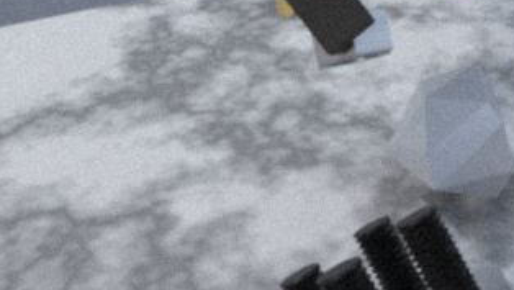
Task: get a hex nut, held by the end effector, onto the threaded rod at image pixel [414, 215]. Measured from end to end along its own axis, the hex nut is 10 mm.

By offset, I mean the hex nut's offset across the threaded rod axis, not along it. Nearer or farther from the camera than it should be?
farther

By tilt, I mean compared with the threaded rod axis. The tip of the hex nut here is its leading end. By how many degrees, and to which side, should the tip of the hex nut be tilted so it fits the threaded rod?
15° to the right

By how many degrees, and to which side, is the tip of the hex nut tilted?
15° to the left

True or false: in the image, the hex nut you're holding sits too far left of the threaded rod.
False
